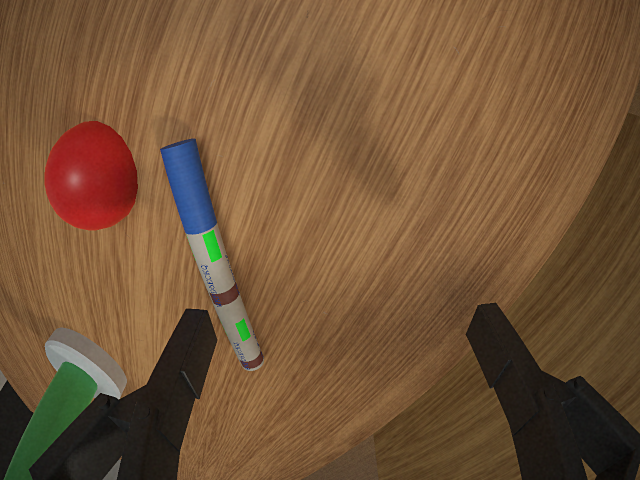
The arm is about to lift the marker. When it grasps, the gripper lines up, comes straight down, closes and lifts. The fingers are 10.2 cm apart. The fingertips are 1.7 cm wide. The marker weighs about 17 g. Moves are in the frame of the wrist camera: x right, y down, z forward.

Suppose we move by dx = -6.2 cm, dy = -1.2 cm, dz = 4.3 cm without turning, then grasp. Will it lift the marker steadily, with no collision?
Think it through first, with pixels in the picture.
Open fingertips: (140, 275) and (318, 279)
Their height above the table: 0.6 cm
Way in: clear.
The fingers overlap it by 1.0 cm from their tips.
Width at the pads: 1.7 cm
Once gripped, the pads press on it head-on.
Weight: about 17 g
Center of mass: (218, 277), 0.2 cm horizontally from the middle of where it's gripped
The pads can hold that.
Answer: Yes.

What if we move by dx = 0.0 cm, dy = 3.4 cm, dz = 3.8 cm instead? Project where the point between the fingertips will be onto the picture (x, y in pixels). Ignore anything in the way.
(339, 367)

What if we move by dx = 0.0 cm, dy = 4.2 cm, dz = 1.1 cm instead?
(343, 408)
